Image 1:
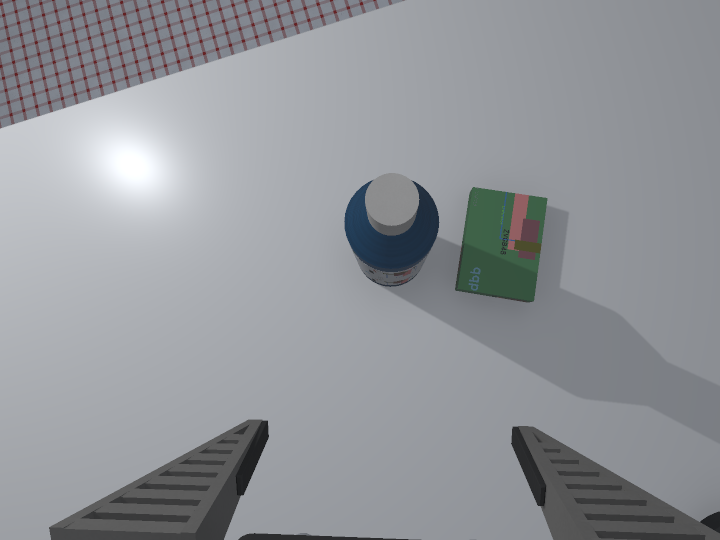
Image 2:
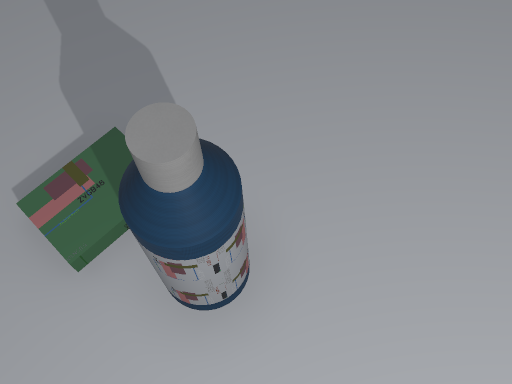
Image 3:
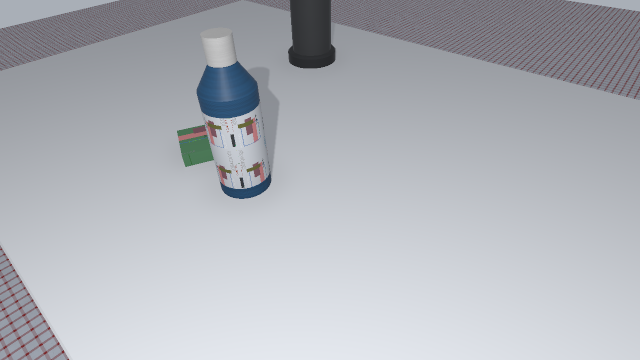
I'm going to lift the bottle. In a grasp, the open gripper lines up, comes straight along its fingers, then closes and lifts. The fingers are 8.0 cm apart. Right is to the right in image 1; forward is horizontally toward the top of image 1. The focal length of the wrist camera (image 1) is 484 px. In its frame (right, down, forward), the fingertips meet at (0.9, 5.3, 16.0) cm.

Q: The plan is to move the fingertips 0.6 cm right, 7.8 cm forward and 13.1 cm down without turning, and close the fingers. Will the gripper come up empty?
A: Yes

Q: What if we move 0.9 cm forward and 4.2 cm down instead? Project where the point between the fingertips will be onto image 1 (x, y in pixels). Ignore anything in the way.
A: (388, 388)

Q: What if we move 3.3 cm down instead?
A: (388, 414)

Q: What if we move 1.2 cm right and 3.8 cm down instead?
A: (418, 412)

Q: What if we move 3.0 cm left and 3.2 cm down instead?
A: (314, 414)

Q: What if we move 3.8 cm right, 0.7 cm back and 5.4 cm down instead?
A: (475, 424)

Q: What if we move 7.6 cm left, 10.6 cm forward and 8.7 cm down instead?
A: (247, 195)

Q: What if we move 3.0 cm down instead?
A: (388, 417)
